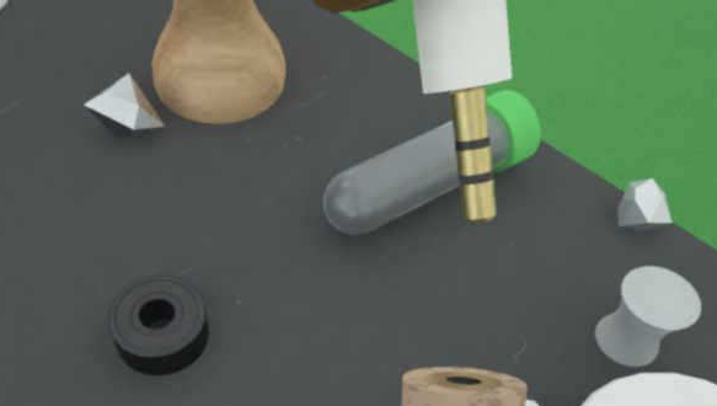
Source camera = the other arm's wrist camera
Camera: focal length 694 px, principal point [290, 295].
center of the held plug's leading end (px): [479, 219]
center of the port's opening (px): [463, 380]
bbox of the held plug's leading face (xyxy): [468, 216, 491, 222]
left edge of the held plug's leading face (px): [468, 221]
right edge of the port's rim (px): [481, 382]
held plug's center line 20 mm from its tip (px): [460, 22]
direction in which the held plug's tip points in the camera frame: [0.18, 0.94, 0.29]
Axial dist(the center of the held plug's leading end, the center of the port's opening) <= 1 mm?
no
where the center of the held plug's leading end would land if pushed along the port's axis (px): [470, 383]
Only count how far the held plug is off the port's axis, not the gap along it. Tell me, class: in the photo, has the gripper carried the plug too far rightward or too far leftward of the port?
It has carried it too far rightward.
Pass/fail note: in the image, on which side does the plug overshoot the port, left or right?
Right
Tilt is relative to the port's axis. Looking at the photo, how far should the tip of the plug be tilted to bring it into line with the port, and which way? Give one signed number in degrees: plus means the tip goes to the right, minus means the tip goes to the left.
-8°
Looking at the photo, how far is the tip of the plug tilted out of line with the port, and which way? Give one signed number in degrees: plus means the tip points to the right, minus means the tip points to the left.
8°
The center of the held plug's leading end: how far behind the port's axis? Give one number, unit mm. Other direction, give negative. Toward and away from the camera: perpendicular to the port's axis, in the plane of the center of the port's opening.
-0.8
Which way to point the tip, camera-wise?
Toward the camera.
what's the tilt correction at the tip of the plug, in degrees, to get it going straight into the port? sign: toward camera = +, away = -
+13°
